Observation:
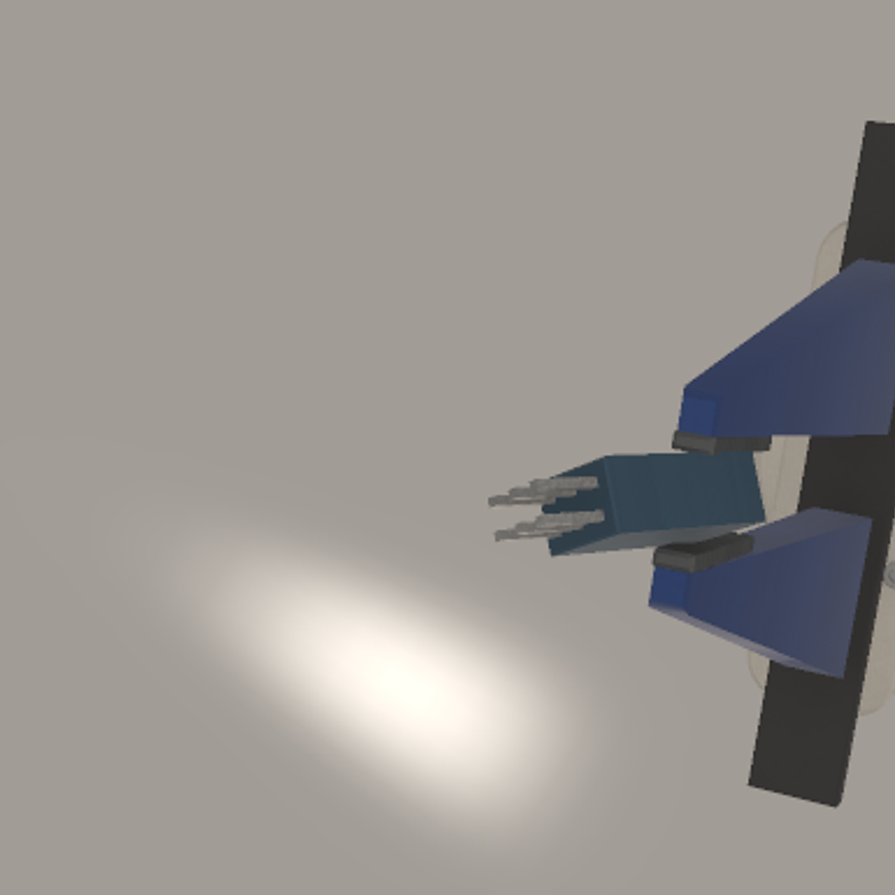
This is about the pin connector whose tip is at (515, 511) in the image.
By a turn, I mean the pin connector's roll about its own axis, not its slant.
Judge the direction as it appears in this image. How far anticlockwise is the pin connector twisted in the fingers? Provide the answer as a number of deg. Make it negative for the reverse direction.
24
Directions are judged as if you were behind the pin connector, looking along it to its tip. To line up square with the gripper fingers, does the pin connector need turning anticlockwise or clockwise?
Anticlockwise
